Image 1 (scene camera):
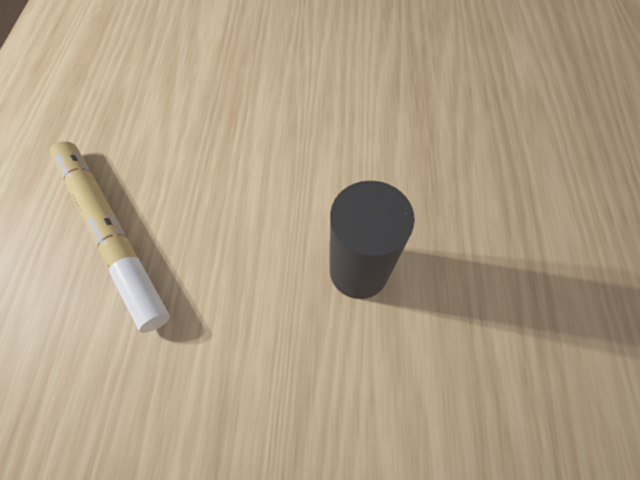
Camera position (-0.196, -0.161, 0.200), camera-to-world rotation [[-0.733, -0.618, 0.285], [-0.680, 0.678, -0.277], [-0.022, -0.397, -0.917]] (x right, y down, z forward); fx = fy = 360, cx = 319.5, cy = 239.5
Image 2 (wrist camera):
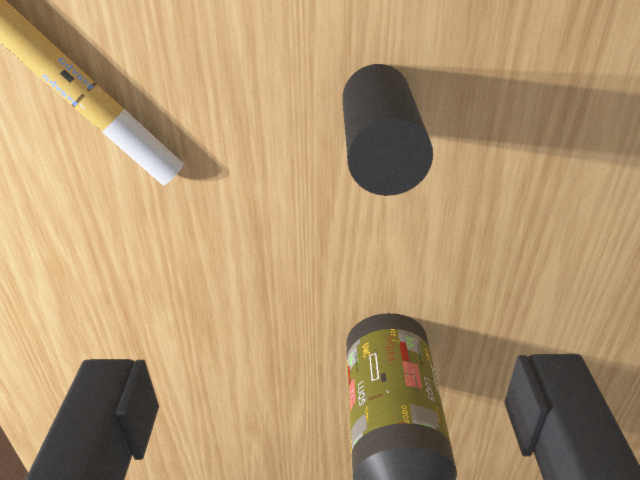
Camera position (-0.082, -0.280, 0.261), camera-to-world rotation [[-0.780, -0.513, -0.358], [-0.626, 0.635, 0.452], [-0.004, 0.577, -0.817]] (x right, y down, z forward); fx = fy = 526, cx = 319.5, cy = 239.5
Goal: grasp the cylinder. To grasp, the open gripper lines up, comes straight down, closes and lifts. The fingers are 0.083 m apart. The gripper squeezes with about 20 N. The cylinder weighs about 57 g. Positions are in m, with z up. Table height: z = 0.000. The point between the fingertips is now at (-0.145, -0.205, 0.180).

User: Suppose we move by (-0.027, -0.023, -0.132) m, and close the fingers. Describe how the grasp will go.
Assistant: It's held firmly, and lifts cleanly.

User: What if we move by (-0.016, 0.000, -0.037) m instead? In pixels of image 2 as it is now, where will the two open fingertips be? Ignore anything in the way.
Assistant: (232, 306) and (508, 303)

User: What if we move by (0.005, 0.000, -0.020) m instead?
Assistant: (157, 312) and (475, 308)
